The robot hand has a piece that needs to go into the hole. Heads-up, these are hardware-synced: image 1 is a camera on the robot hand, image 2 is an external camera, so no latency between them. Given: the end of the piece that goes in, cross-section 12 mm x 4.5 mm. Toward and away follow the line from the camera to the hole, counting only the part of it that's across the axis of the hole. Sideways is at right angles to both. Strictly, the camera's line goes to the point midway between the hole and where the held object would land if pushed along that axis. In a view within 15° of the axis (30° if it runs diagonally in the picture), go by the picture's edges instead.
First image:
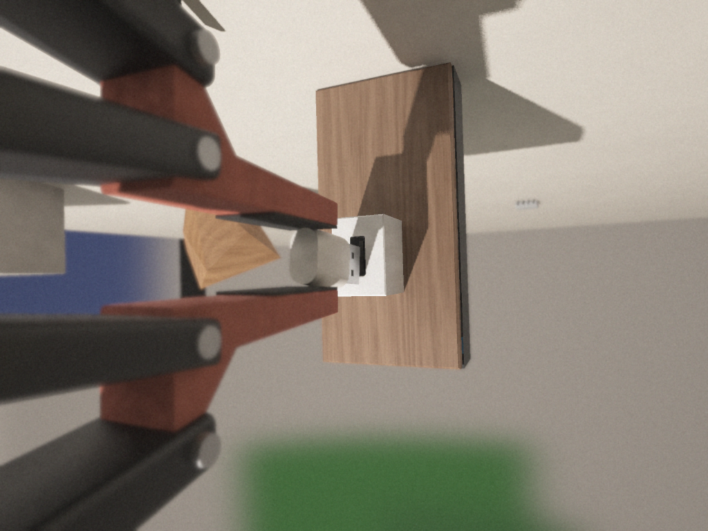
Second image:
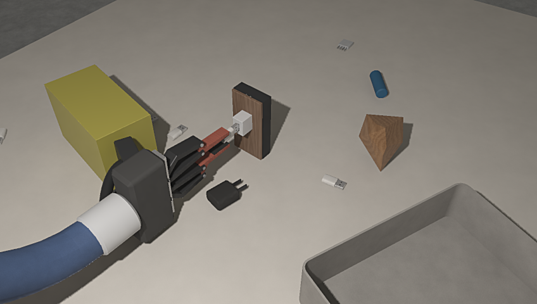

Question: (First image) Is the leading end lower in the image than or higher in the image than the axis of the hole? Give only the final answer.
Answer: Lower
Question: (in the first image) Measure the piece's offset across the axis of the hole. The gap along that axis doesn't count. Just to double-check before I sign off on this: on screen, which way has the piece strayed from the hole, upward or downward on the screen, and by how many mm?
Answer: Downward, 3.2 mm
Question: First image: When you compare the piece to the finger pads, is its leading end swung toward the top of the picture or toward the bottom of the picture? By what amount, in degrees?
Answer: Down, 4°
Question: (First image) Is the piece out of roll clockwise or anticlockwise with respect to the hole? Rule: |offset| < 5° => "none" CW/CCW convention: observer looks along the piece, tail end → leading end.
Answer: none
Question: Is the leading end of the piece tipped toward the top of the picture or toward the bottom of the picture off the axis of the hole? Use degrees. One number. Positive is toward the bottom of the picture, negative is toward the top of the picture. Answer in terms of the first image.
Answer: 4
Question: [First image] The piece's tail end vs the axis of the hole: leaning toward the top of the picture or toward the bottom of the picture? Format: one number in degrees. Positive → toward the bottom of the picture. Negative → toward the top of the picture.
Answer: -4
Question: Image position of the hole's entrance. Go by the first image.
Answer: [357, 256]
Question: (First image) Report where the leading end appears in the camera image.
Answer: [353, 265]
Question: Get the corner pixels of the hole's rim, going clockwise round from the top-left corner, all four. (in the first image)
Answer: [349, 236], [364, 235], [366, 275], [350, 276]
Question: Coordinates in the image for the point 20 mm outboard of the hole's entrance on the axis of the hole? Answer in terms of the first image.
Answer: [330, 254]
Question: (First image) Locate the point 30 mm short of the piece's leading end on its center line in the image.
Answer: [306, 256]
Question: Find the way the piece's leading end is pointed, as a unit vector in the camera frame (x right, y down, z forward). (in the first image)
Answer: [0.39, 0.08, 0.92]
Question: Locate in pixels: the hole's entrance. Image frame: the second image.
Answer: [237, 126]
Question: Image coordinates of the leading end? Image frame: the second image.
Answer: [237, 126]
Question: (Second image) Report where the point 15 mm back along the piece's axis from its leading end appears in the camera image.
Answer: [230, 132]
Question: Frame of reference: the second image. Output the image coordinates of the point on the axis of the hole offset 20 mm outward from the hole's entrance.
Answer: [228, 134]
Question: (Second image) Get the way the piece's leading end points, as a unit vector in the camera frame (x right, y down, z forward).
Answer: [0.61, -0.59, 0.53]
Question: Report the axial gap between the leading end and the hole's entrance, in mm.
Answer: 1.5 mm
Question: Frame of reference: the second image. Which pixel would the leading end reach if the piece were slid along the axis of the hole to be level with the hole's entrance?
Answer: [238, 125]
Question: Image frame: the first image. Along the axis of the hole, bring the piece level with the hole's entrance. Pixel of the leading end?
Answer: [354, 265]
